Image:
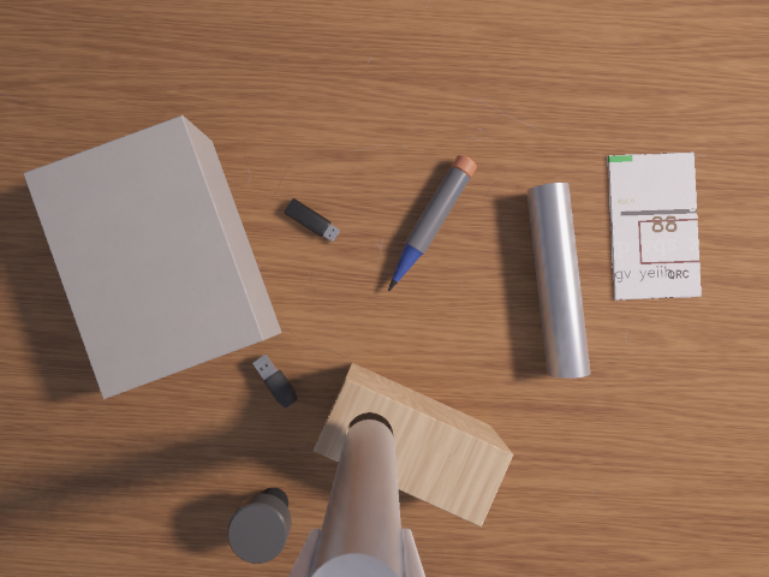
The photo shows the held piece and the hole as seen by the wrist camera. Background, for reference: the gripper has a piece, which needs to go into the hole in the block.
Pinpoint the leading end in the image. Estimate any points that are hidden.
(369, 445)

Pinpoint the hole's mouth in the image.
(369, 436)

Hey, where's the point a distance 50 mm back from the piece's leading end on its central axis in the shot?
(364, 495)

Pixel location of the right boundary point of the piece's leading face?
(394, 447)

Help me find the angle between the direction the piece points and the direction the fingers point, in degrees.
1°

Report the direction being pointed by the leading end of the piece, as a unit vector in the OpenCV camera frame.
[0.00, 0.02, 1.00]

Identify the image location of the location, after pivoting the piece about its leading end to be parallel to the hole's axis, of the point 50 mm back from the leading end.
(364, 495)

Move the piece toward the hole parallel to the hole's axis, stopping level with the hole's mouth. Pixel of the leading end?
(370, 433)
